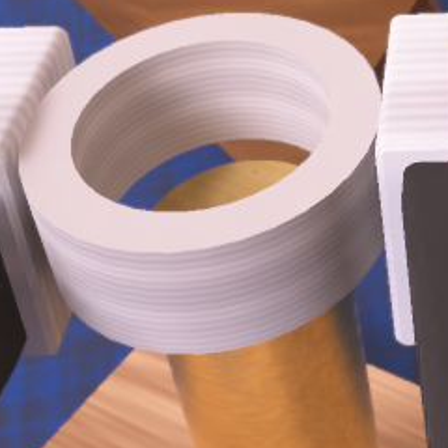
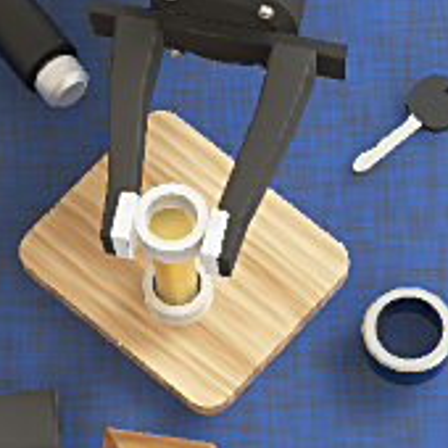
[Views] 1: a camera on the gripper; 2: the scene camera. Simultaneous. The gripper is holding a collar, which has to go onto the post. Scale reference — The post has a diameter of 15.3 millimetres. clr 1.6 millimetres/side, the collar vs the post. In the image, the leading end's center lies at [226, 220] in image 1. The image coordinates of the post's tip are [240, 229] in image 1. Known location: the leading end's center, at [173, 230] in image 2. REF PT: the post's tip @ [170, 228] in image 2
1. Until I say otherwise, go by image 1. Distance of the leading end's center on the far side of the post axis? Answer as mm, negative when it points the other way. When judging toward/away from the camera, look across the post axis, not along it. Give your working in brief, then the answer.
Image 1: leading end at [226, 220], post at [240, 229]
Image 2: leading end at [173, 230], post at [170, 228]
Let g be the gap along the axis, d the offset away from image 1's camera, and s the offset to the right in image 1
s ≈ -0.8 mm
In image 1 it looks 0.9 mm out along the axis: 0.72 g + 0.69 d = 0.9
In image 2 it looks -0.9 mm out along the axis: 0.45 g - 0.89 d + 0.02 s = -0.9
Solving: g = 0.2 mm, d = 1.1 mm
Answer: 1.1
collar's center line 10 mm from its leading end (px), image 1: [203, 121]
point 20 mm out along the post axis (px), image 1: [192, 17]
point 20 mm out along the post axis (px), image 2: [167, 201]
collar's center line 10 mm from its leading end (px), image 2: [171, 217]
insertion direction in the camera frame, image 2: [0.01, 0.30, 0.95]
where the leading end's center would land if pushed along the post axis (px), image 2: [173, 230]
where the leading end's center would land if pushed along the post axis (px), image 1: [227, 222]
